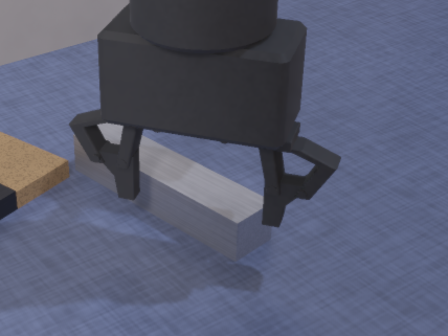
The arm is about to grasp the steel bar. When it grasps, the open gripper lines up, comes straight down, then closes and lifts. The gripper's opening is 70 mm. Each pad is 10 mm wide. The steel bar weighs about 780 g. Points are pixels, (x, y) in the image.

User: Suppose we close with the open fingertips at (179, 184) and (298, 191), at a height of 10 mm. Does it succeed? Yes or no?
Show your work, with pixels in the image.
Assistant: Way in: a finger hits the steel bar at (180, 158).
Answer: No
